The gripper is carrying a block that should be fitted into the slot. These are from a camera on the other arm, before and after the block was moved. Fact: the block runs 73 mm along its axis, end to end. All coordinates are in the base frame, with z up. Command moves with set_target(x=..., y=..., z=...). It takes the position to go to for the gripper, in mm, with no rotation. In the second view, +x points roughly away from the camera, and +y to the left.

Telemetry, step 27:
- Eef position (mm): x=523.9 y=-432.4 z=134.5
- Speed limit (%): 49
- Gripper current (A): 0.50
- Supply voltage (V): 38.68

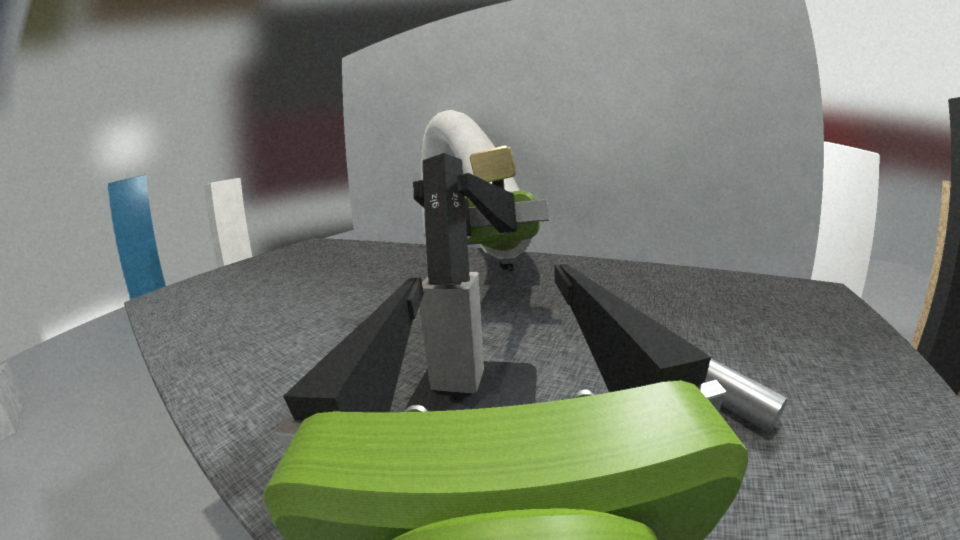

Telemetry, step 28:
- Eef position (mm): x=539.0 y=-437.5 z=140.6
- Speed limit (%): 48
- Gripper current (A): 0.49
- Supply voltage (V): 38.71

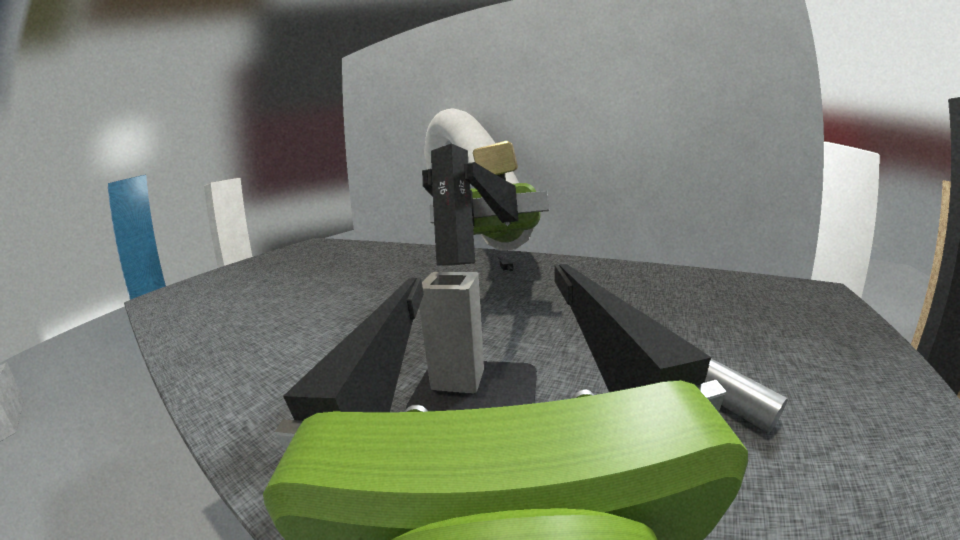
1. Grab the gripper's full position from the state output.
x=539.0 y=-437.5 z=140.6
